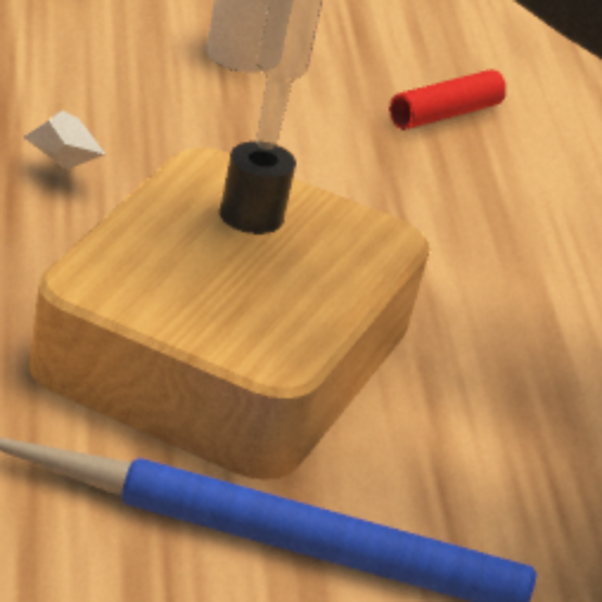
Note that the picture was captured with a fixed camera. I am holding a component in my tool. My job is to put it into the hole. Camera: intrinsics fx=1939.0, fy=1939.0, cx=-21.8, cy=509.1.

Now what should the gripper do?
It's lined up and straight, so slide it straight in.
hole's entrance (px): (263, 158)
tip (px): (266, 143)
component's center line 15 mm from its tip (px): (279, 77)
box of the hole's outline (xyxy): [248, 150, 278, 166]
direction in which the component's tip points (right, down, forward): [-0.08, 0.74, 0.67]
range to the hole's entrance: 40.2 cm
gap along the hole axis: 3.5 mm
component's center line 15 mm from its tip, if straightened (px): (279, 77)
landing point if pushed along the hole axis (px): (263, 158)
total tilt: 0°
